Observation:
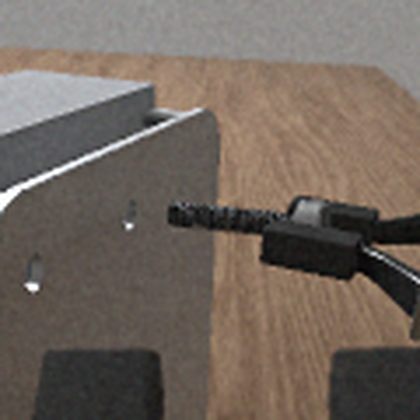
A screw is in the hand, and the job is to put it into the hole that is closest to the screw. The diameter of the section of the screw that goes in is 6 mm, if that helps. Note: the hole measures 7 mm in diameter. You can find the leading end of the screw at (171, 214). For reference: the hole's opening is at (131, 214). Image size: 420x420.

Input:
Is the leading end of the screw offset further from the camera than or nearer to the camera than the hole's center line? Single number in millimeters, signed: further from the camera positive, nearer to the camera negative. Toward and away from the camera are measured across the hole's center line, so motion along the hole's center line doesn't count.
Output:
+1.5
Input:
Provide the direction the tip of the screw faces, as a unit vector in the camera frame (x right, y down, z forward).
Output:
[-0.94, -0.13, 0.32]
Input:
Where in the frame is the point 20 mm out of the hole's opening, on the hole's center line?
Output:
(213, 226)
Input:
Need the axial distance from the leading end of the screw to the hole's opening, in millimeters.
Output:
9.0 mm
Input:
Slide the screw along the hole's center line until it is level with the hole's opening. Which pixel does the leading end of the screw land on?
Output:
(134, 208)
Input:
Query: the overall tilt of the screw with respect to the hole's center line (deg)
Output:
3°
